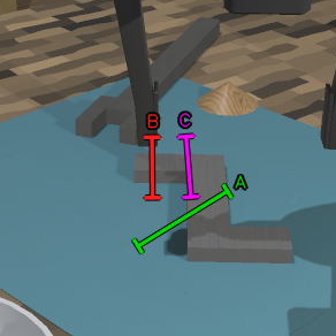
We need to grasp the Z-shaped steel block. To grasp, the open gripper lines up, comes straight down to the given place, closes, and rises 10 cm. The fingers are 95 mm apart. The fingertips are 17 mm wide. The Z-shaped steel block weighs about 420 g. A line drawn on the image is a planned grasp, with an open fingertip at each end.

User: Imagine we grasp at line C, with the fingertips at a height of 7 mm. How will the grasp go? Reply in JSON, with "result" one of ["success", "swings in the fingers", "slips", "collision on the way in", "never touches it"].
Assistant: {"result": "collision on the way in"}
